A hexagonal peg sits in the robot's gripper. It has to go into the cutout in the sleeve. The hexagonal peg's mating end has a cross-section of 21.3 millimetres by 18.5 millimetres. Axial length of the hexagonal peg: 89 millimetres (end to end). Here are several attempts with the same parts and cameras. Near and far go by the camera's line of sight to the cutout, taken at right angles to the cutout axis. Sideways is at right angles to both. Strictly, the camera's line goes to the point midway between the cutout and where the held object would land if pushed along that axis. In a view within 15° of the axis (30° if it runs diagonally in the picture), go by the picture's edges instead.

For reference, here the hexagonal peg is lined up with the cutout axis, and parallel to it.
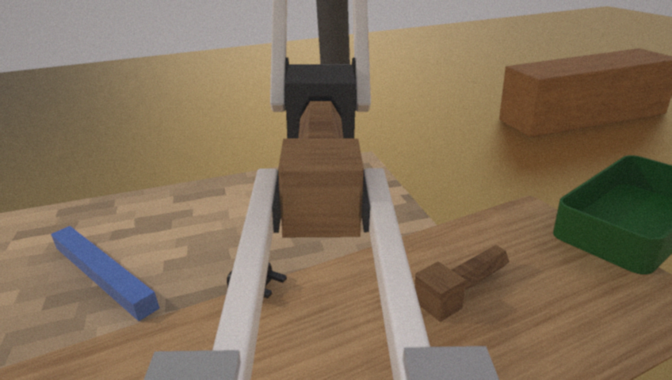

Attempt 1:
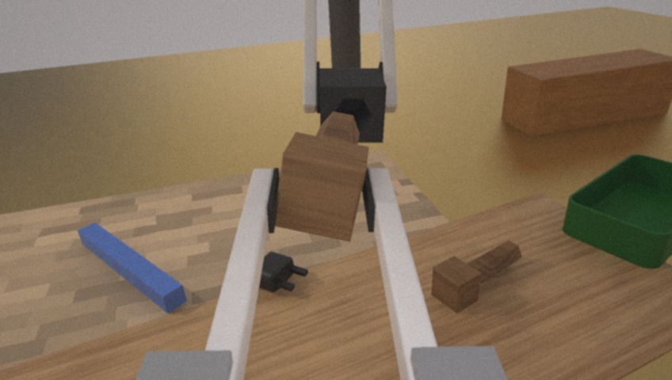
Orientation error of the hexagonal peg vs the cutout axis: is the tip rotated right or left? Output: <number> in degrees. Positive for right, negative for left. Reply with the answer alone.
7
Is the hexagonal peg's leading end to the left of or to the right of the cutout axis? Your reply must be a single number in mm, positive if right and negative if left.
-7.8
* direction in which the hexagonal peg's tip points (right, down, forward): [0.10, -0.40, 0.91]

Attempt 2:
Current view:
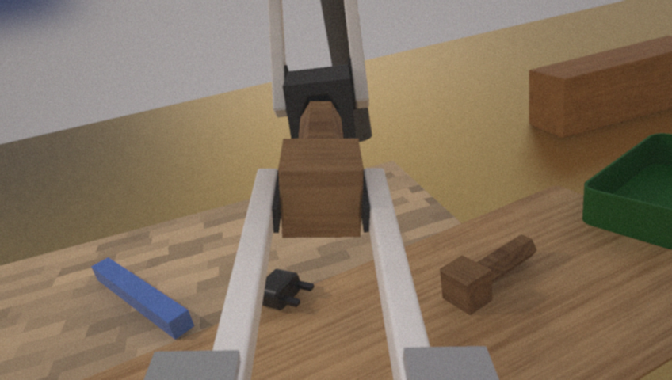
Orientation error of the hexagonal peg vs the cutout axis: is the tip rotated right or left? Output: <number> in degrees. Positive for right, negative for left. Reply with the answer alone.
-2
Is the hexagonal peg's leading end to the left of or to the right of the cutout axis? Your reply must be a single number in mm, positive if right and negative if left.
0.5
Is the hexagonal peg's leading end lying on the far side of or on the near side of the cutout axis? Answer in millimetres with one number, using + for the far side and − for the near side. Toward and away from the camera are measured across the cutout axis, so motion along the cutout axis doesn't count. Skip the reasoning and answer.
-1.9
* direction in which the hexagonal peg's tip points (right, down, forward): [-0.03, -0.49, 0.87]

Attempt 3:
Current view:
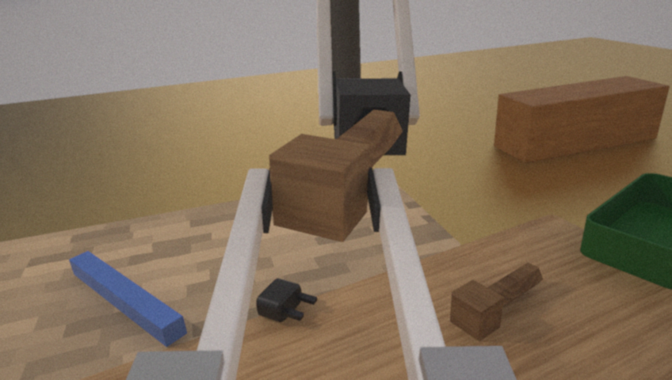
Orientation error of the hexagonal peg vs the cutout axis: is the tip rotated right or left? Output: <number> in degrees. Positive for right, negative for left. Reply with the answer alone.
25
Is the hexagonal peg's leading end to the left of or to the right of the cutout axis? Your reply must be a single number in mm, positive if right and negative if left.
4.4
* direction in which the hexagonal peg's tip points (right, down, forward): [0.40, -0.41, 0.82]

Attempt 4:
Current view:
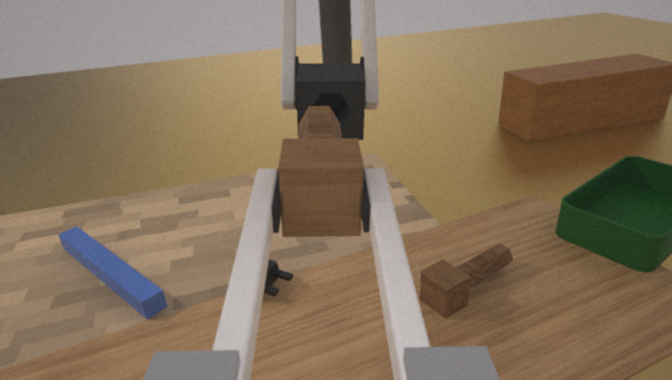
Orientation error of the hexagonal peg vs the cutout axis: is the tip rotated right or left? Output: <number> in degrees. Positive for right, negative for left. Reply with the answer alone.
0
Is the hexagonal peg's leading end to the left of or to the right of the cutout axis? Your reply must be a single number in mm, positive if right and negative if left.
-6.4
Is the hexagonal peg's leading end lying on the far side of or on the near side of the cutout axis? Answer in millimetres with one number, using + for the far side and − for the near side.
2.1
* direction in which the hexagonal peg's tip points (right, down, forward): [-0.04, -0.46, 0.89]

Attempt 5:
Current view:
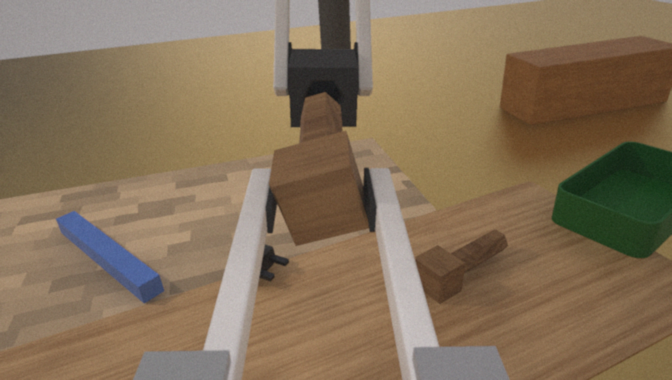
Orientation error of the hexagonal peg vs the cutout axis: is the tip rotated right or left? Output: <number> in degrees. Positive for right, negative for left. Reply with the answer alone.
0
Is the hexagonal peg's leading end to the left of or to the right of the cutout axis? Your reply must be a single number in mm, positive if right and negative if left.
-1.6
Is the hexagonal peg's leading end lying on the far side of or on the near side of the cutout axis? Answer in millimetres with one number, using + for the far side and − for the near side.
1.7
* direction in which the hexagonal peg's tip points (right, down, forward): [-0.03, -0.54, 0.84]

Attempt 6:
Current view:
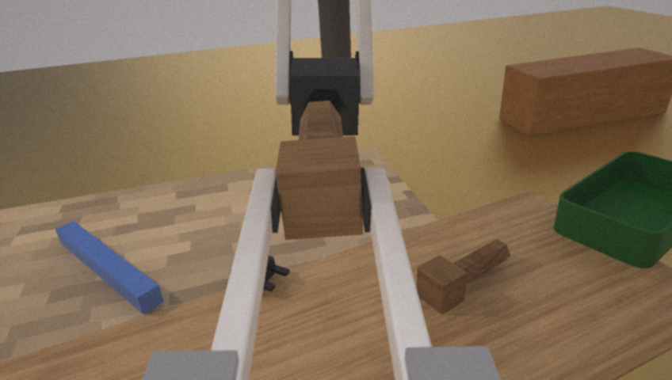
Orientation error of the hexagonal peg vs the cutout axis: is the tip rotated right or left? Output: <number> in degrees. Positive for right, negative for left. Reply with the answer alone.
0
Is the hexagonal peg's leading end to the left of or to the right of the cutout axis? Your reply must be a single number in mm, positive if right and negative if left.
-2.5
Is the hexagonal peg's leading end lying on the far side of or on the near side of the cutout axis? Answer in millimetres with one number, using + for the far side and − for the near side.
2.5
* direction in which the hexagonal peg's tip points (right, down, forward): [-0.03, -0.49, 0.87]

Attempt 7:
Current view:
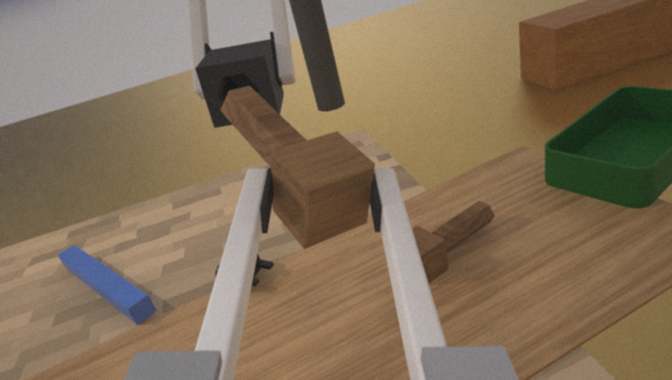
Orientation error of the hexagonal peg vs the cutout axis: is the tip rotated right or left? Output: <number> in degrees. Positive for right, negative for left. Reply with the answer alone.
-33
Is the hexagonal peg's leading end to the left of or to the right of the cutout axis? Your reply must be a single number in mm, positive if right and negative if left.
2.7
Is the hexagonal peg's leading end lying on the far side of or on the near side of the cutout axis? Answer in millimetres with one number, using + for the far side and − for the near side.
-3.5
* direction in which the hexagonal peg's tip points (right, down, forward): [-0.55, -0.55, 0.63]
